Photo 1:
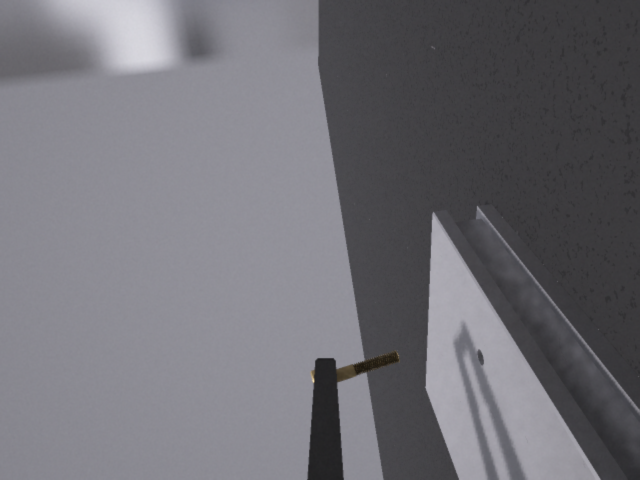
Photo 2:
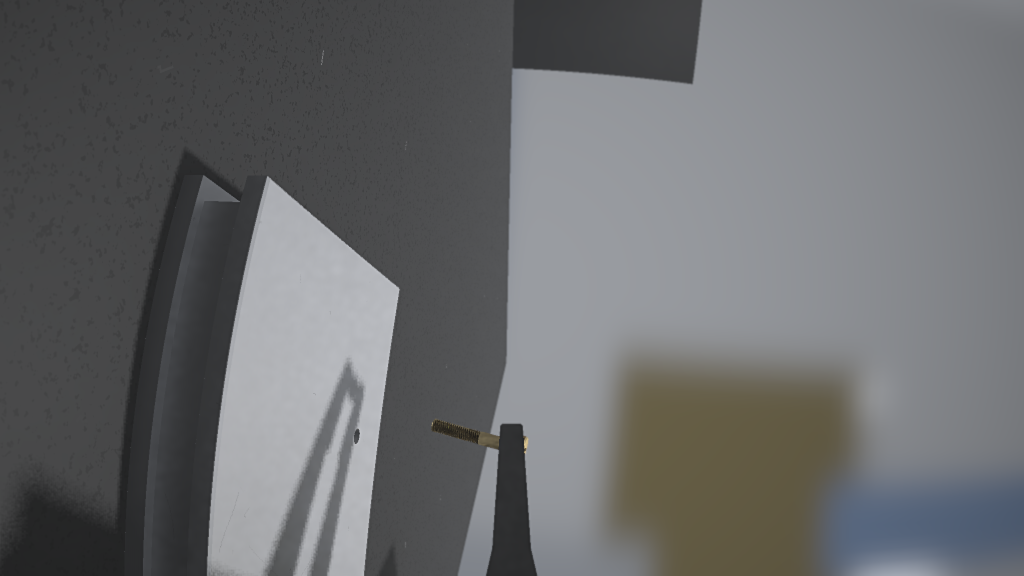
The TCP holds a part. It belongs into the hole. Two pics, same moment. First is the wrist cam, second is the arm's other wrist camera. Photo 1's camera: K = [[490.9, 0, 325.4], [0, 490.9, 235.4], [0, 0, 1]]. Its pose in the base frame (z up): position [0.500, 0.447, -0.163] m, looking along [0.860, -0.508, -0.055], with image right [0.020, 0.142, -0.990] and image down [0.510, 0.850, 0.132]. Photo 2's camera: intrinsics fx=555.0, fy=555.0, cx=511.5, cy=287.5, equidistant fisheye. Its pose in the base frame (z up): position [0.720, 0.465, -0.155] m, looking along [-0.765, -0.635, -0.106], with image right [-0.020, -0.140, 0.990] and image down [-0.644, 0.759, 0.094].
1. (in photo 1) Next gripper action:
Swing the part's rear end 9 degrees toward the top of the picture, pivoting on its tip. Shift the part 3.0 mm toward the bottom of the picture and 4.6 mm toward the viewer. Then slide it straight in.
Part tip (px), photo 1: (397, 356)
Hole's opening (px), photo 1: (480, 357)
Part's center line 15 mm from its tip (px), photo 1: (336, 376)
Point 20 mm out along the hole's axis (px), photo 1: (392, 370)
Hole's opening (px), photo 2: (356, 436)
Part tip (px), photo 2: (433, 424)
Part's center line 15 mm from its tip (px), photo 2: (499, 443)
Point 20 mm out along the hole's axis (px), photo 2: (442, 450)
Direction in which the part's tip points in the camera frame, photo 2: [-0.95, -0.20, 0.22]
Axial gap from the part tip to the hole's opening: 17.7 mm
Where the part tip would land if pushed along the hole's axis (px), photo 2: (357, 413)
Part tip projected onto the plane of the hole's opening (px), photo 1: (471, 345)
